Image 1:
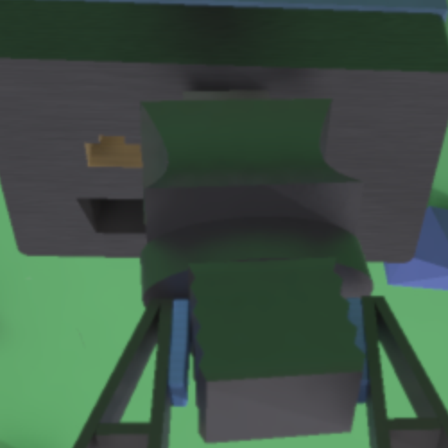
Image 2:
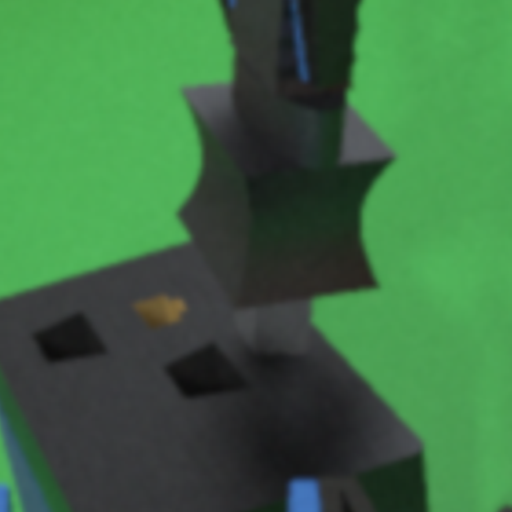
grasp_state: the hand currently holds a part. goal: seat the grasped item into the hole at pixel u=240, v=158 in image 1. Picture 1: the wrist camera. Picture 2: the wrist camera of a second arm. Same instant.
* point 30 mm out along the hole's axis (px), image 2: (178, 233)
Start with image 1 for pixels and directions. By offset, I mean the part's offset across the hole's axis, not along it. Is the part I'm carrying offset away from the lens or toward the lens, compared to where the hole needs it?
It's offset toward the lens.
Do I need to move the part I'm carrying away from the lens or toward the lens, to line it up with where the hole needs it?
I need to move it away from the lens.
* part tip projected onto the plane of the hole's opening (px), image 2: (268, 342)
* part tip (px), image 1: (224, 111)
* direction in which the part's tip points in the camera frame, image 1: [-0.15, -0.64, 0.75]
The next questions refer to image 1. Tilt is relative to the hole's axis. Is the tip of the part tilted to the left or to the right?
The tip is tilted to the left.
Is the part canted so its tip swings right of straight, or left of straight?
Left
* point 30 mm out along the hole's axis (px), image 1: (238, 262)
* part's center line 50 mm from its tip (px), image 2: (286, 96)
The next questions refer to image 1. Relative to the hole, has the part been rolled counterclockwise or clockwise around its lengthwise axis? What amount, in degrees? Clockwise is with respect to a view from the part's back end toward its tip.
clockwise, 2 degrees
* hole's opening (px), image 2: (203, 373)
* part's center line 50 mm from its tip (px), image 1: (255, 270)
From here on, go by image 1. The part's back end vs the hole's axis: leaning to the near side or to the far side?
near side
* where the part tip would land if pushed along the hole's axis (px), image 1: (225, 105)
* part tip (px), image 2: (267, 334)
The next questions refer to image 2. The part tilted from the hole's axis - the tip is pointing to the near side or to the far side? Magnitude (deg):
far side, 4 degrees
